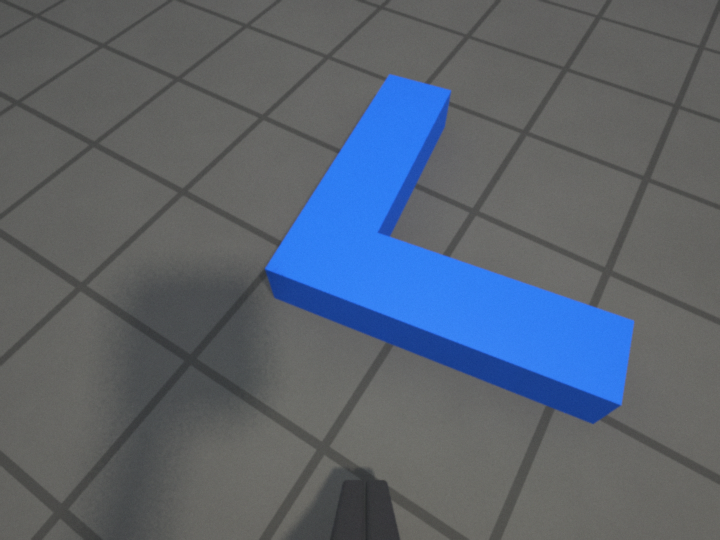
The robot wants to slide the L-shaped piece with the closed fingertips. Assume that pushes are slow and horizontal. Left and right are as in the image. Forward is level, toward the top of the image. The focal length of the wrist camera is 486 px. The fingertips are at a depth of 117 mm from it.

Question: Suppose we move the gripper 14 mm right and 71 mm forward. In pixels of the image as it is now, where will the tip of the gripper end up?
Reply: [407, 252]

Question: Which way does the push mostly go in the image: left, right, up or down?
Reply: up

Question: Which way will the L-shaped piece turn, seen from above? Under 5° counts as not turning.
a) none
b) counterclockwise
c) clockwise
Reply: a

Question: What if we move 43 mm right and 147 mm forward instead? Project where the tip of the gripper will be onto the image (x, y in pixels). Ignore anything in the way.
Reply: [470, 96]

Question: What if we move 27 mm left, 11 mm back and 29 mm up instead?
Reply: [214, 539]
